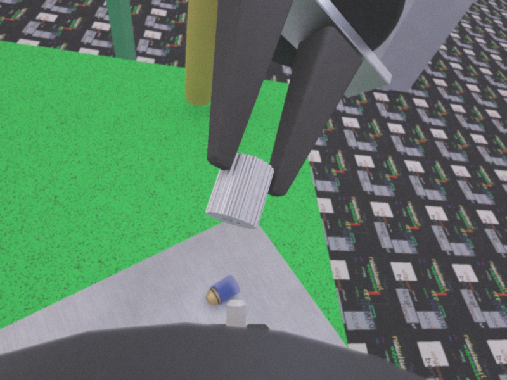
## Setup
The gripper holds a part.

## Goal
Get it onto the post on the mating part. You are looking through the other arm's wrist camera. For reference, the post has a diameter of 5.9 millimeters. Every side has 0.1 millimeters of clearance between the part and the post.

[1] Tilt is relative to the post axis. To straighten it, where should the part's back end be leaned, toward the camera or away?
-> It should be leaned toward the camera.

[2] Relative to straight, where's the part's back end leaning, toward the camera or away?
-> It's leaning away from the camera.

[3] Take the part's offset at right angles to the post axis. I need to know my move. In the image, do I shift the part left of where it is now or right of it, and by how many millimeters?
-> Right of it, 1.8 mm

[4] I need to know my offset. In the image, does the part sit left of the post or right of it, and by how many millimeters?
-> Left of it, 1.8 mm

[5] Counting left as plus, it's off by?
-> 1.8 mm

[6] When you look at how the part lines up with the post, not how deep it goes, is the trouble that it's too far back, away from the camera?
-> Yes

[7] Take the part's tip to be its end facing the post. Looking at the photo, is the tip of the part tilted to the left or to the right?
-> To the left.

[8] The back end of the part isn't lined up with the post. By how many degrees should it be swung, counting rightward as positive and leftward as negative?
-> -16.8°
